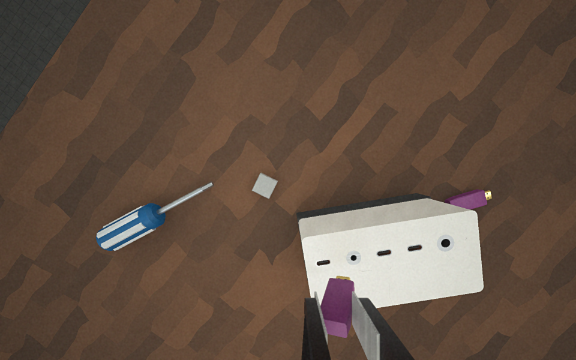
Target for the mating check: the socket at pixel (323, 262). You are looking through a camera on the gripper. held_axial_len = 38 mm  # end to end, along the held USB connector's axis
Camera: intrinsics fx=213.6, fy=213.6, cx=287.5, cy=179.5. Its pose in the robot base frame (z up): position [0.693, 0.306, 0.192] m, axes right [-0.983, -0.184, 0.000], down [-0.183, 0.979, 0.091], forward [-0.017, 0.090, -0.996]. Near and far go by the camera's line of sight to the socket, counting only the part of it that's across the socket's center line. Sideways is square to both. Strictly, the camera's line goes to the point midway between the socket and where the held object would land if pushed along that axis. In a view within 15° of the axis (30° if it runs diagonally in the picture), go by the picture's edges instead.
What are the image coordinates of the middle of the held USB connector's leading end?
(343, 277)
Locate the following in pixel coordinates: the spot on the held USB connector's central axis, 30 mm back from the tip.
(335, 314)
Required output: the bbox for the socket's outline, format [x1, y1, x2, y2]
[316, 259, 330, 265]
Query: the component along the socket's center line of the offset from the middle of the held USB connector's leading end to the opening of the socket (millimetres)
9 mm
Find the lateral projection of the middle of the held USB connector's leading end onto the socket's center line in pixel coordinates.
(325, 269)
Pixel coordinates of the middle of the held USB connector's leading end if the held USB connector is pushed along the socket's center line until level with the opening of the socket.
(339, 270)
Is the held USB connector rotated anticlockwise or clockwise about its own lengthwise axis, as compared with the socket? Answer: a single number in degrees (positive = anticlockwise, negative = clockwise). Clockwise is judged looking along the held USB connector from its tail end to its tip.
-4.8
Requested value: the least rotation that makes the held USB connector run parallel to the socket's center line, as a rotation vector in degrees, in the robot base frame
[7, -20, 0]
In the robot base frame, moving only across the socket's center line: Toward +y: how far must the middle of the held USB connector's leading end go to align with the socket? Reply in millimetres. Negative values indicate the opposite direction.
-3
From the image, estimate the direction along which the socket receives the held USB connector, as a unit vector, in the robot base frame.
[0.00, 0.00, -1.00]
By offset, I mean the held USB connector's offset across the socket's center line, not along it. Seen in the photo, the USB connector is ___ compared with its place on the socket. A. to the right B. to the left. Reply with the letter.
A
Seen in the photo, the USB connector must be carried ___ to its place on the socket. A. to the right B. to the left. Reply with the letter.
B
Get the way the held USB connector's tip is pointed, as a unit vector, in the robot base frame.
[-0.34, -0.12, -0.93]
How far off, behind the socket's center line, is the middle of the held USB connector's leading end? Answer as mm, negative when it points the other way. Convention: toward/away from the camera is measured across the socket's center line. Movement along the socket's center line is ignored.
+9
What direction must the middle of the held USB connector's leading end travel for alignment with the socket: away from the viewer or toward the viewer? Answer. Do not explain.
Toward
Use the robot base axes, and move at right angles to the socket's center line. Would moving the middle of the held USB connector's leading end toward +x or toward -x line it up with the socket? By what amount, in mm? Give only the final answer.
+x, 11 mm
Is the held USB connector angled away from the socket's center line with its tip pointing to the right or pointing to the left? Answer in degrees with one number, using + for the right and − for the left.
+20.7
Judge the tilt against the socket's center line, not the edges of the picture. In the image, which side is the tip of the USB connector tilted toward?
Right
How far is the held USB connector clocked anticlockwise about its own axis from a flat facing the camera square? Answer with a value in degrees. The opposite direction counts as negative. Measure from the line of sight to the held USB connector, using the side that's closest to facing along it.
+13.7
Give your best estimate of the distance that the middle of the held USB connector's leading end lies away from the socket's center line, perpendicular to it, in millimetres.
12 mm
